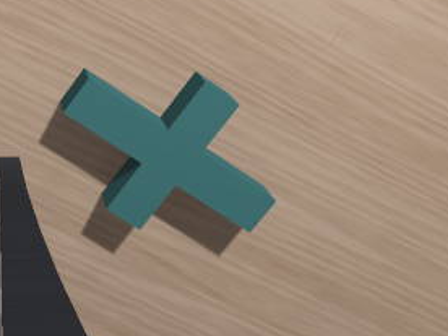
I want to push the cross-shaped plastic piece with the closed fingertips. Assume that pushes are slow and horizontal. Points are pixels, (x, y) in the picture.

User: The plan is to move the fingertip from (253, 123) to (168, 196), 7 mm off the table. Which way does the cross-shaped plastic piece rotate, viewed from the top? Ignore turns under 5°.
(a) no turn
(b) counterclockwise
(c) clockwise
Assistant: c
